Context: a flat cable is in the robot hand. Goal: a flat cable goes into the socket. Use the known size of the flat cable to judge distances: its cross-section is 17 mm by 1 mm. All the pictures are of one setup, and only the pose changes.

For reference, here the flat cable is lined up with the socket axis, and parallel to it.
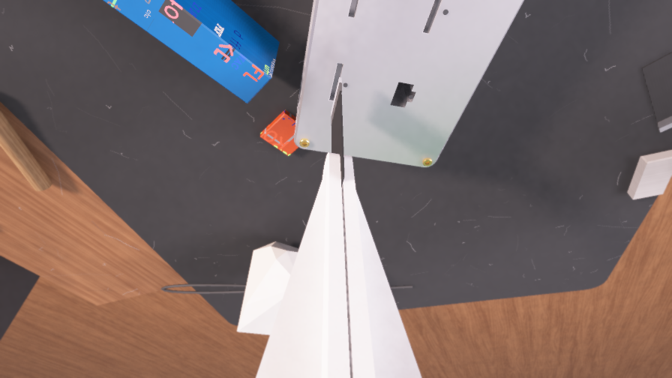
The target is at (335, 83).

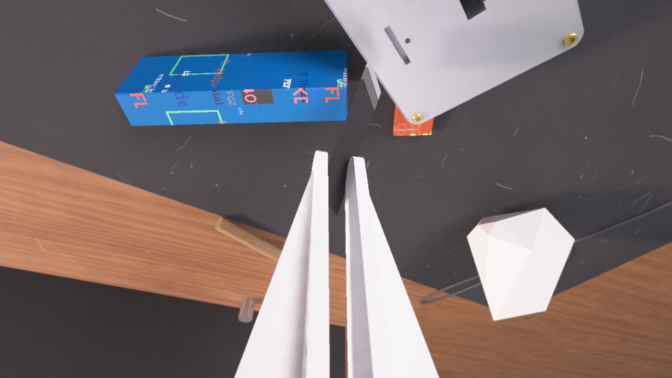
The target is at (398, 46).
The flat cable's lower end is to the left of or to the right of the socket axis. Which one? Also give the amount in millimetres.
Left, 10.8 mm
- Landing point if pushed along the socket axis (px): (373, 60)
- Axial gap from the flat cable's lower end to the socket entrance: 12.9 mm

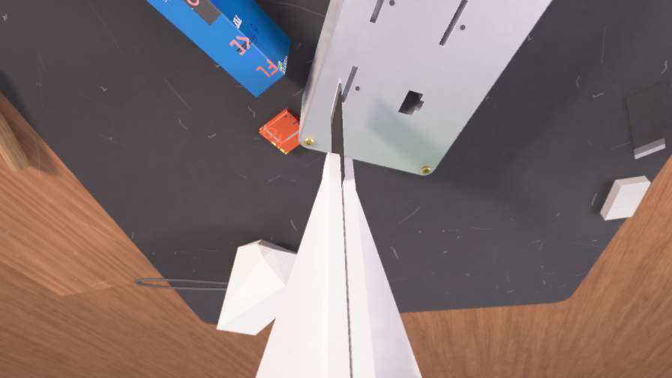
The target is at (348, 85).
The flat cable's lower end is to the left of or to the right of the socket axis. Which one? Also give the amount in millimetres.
Left, 5.6 mm
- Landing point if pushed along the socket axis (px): (335, 82)
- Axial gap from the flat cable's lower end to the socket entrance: 10.8 mm

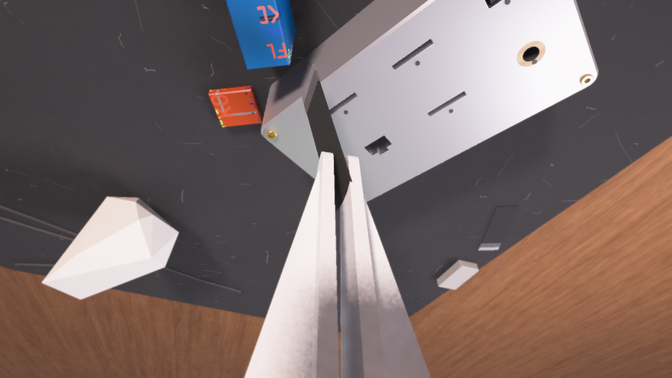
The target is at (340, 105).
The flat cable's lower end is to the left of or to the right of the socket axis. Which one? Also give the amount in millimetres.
Left, 13.9 mm
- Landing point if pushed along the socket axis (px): (309, 69)
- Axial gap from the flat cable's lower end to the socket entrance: 9.4 mm

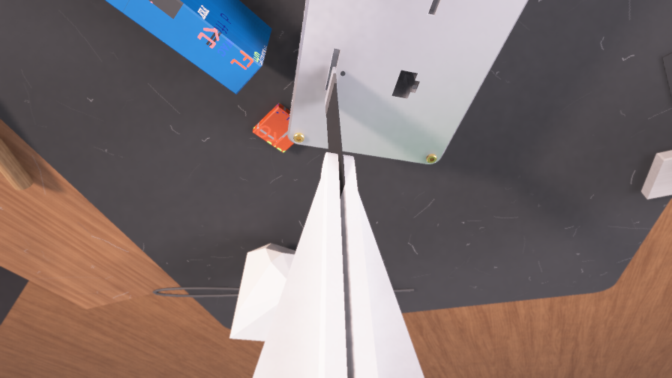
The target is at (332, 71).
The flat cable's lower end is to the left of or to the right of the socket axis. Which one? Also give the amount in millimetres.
Left, 1.0 mm
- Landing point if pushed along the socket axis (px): (329, 82)
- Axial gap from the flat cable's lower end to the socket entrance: 1.2 mm

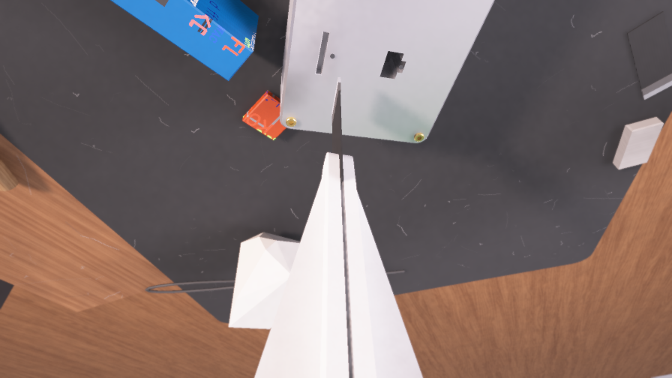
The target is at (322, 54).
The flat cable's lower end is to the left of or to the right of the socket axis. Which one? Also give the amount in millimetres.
Right, 3.5 mm
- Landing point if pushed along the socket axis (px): (334, 81)
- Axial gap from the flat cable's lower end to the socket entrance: 11.0 mm

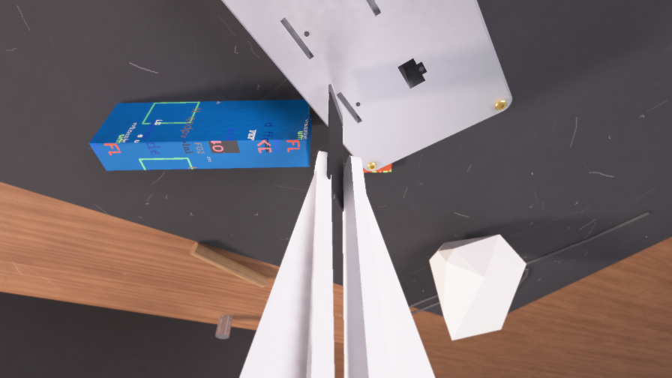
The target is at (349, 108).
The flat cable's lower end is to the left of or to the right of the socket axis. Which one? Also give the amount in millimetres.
Left, 5.8 mm
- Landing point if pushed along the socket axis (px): (335, 90)
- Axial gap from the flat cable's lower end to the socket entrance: 4.7 mm
